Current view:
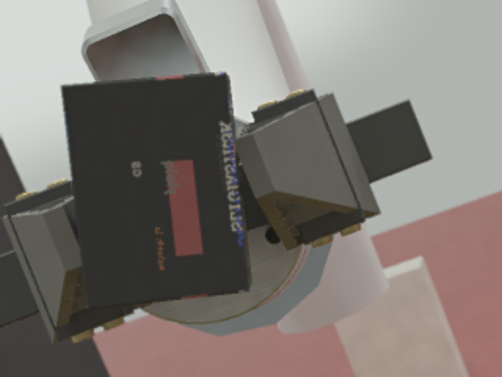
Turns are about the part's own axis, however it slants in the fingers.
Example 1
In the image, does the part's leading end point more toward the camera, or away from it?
toward

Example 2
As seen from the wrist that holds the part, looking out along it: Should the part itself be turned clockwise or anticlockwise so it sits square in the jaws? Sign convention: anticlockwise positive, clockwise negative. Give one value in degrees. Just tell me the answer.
-15.8
